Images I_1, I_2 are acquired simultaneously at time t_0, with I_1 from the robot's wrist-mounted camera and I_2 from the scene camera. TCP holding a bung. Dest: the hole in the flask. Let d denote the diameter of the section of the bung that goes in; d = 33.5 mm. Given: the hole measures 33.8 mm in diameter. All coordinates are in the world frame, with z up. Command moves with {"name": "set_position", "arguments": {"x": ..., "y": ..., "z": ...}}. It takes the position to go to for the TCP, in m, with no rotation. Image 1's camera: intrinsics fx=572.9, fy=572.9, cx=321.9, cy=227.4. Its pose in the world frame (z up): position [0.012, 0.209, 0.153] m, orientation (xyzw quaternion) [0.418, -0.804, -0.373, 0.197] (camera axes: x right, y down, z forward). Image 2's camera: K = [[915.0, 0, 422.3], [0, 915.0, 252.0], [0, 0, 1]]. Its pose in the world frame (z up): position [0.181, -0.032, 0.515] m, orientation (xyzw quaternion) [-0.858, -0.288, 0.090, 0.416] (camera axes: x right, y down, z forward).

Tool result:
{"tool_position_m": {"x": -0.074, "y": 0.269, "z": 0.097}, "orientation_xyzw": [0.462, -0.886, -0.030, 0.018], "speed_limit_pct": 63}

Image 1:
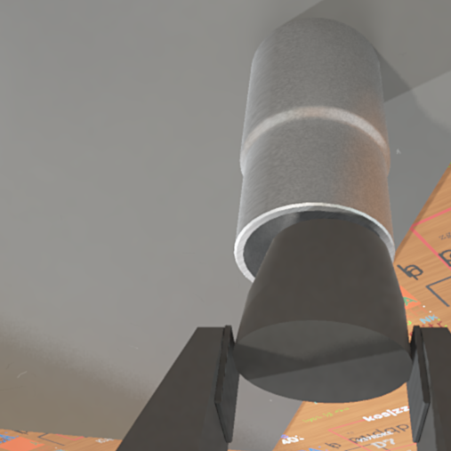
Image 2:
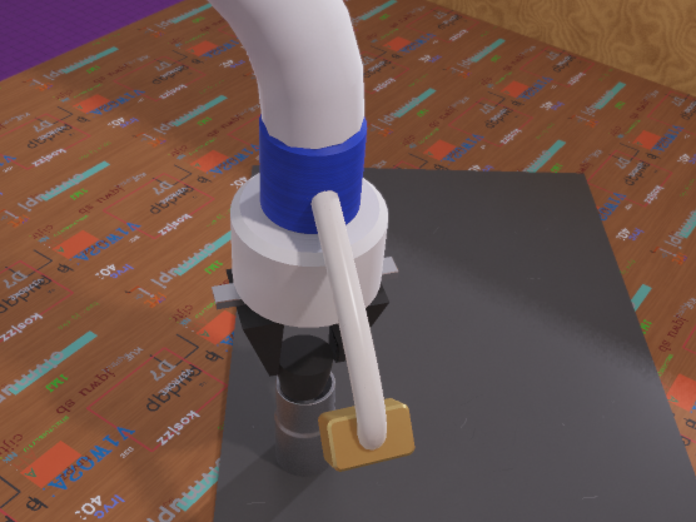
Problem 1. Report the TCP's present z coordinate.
0.097 m
